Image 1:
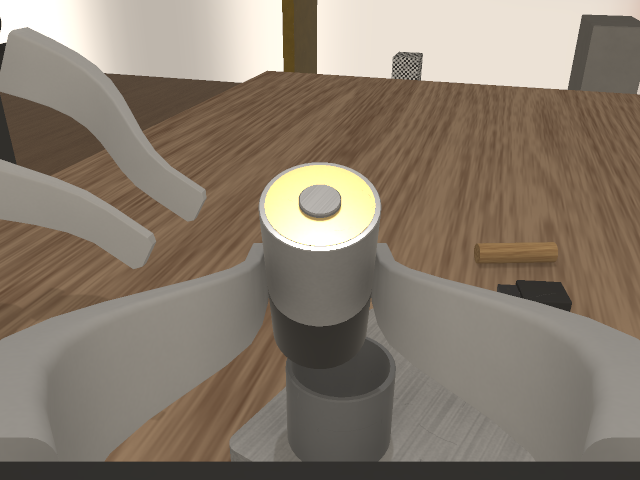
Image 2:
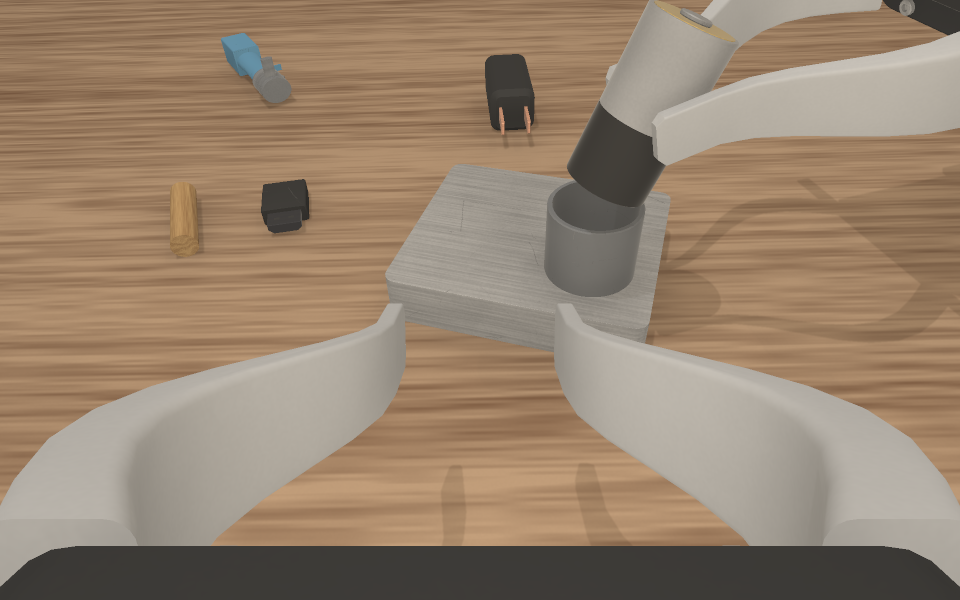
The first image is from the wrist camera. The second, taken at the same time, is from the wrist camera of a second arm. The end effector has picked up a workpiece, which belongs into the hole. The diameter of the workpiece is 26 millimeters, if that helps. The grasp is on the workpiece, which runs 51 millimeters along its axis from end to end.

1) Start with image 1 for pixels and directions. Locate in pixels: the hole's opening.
[340, 363]
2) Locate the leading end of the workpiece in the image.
[319, 327]
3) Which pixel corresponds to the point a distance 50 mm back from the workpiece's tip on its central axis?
[319, 202]
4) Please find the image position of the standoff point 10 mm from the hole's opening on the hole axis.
[341, 334]
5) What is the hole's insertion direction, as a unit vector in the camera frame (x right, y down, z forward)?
[-0.01, 0.89, 0.45]
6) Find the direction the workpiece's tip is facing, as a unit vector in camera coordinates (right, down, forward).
[0.00, 0.64, 0.77]
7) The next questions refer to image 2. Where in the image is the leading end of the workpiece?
[605, 183]
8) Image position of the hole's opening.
[596, 204]
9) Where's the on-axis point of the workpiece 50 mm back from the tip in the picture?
[694, 20]
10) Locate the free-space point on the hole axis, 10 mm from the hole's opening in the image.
[599, 177]
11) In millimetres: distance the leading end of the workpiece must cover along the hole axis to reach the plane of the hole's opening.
11.8 mm
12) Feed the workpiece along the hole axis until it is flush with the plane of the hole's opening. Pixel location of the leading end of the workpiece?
[601, 215]
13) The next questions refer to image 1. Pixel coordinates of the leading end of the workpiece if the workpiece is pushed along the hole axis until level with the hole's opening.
[319, 361]
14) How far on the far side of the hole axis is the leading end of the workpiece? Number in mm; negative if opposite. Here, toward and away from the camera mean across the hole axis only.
+0.7
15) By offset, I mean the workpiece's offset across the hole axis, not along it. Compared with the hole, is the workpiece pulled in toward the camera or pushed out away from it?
Pushed out
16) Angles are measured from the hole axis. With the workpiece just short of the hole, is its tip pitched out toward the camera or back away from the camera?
Back away from the camera
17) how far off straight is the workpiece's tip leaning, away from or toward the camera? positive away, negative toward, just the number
+24°
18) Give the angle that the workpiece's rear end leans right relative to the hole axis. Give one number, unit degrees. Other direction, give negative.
0
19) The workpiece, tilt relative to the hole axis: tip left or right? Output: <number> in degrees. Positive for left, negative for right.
0
